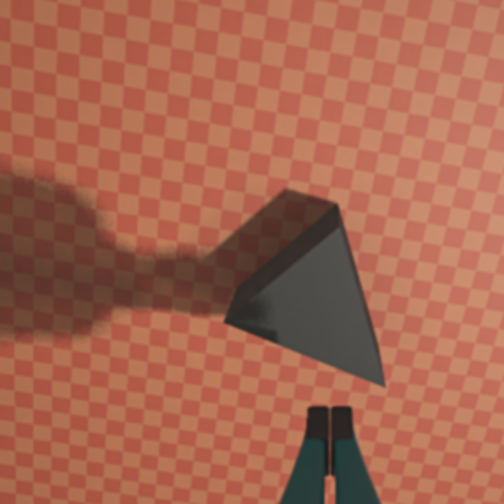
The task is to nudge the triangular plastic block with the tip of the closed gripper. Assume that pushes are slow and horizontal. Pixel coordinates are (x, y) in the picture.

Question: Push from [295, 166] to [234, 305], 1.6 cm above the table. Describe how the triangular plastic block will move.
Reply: It slides, and turns counterclockwise by about 15° (seen from above).

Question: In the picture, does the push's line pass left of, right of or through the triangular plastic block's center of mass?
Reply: Left of it

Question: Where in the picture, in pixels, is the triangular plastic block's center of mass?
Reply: [317, 296]

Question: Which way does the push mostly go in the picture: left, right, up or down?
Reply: down
